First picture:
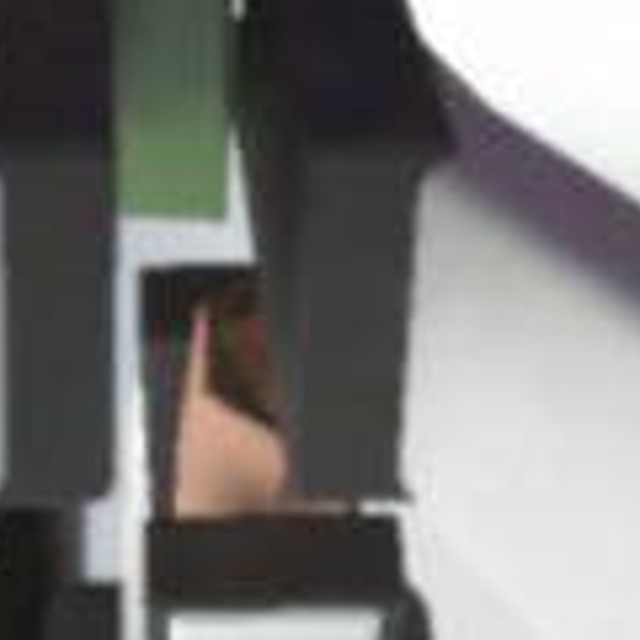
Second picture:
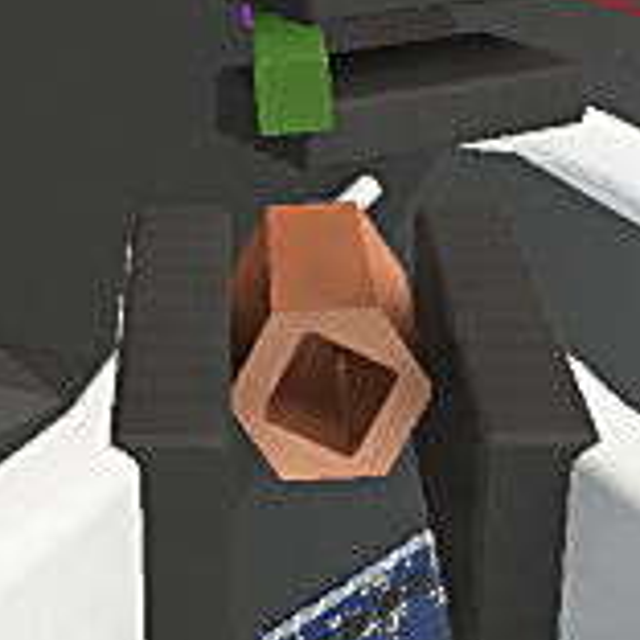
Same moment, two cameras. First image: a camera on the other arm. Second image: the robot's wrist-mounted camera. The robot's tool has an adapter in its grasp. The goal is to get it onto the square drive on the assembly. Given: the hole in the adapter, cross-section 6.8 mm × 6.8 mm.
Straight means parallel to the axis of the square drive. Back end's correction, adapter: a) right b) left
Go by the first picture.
a

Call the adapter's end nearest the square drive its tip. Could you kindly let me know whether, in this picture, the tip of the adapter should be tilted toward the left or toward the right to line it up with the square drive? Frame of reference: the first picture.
The tip should be tilted toward the left.

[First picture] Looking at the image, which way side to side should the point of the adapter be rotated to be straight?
Left

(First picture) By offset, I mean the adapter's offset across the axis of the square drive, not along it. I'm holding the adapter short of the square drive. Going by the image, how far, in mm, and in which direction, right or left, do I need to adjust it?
7.0 mm, left
